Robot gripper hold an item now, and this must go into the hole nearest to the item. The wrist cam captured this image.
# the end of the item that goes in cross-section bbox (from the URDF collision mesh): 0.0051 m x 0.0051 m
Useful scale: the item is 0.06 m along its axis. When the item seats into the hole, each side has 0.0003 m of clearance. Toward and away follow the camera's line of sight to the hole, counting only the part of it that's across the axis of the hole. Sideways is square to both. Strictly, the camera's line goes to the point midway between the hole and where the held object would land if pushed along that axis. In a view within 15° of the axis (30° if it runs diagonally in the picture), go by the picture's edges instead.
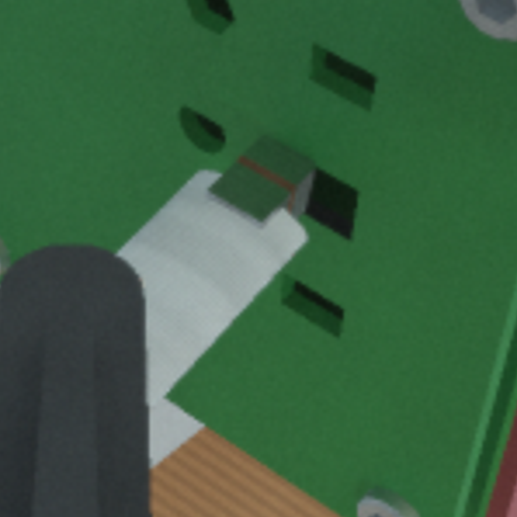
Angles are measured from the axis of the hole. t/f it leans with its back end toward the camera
true
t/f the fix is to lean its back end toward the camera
false
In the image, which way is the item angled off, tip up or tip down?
Tip up
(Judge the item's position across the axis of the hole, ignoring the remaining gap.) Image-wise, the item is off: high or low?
High
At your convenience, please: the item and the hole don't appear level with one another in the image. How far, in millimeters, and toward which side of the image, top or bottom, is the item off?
Toward the top, 4 mm
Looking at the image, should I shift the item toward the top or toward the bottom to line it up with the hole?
Shift it toward the bottom of the image.
